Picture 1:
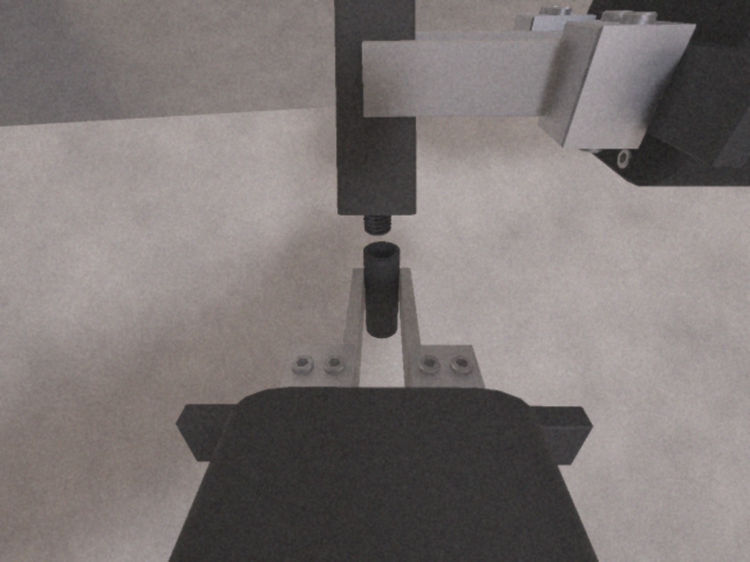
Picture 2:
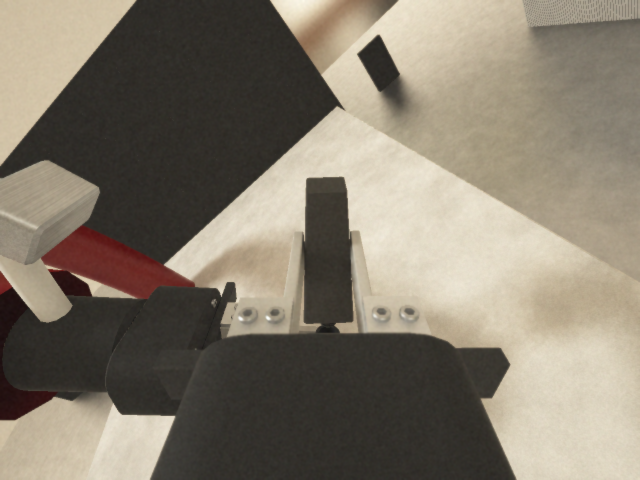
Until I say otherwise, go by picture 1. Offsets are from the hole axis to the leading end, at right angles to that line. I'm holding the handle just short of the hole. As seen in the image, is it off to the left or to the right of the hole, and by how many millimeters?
To the left, 1.5 mm

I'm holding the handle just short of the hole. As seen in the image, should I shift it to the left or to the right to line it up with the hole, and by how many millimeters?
To the right, 1.5 mm

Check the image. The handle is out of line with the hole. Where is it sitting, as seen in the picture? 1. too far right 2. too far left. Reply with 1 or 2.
2

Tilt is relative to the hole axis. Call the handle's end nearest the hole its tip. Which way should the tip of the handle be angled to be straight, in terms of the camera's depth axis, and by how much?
Toward the camera, 3°
